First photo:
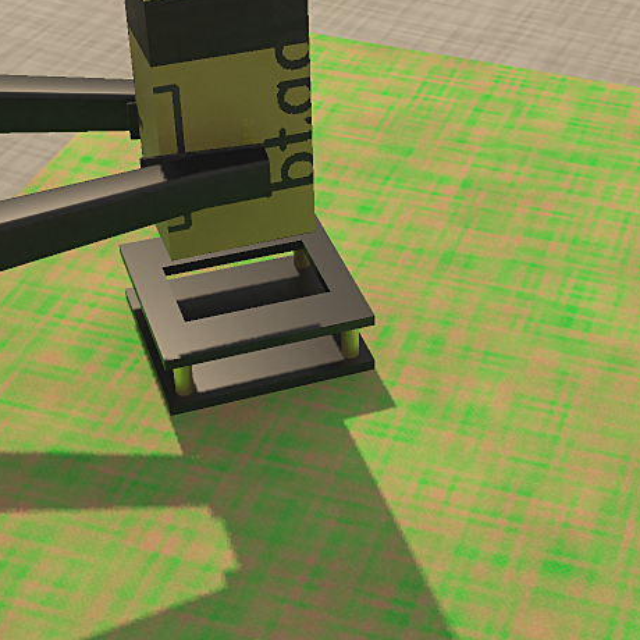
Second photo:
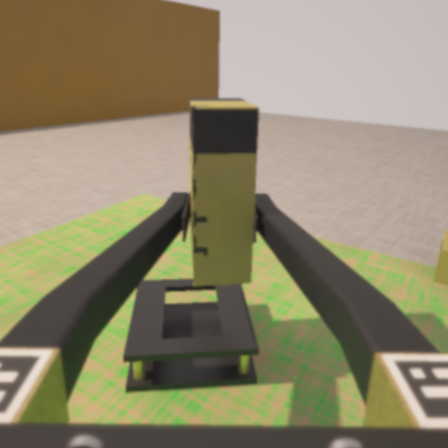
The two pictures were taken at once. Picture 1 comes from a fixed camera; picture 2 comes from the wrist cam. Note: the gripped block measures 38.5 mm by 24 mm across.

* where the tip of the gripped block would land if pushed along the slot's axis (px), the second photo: (217,315)
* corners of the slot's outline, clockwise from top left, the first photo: (162,267), (301,240), (330,291), (185,322)
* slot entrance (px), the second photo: (191,309)
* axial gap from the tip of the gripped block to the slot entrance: 28.4 mm
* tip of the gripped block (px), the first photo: (231,223)
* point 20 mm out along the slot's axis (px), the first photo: (241,220)
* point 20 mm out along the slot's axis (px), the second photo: (191,273)
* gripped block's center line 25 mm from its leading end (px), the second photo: (218,212)
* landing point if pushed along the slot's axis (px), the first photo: (238,308)
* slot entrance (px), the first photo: (245,279)
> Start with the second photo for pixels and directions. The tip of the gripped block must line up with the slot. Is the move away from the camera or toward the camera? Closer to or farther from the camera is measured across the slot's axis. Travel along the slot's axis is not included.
away
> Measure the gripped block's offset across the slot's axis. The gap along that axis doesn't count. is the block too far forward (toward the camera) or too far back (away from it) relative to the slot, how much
too far forward, 5.0 mm
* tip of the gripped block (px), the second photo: (218,262)
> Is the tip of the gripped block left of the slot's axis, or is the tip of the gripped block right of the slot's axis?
right
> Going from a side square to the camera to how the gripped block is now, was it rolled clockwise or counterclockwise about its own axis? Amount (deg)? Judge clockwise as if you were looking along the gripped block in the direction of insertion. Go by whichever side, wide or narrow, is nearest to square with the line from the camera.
6° counterclockwise
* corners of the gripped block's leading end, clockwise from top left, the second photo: (191,245), (236,243), (249,283), (194,286)
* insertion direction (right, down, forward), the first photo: [-0.03, 0.78, 0.62]
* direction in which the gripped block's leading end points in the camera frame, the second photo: [-0.02, 0.95, 0.31]
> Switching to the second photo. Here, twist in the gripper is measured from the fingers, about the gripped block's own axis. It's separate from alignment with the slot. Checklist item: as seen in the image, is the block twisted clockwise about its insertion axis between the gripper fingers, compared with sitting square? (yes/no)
No
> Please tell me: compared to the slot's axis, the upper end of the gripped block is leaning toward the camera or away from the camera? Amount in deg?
0°
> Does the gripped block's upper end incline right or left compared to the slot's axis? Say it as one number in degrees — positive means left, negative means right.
0
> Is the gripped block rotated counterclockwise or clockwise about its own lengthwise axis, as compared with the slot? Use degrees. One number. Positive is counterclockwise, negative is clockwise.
1
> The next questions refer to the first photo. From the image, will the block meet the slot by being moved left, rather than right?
No
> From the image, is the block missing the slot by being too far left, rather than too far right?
Yes
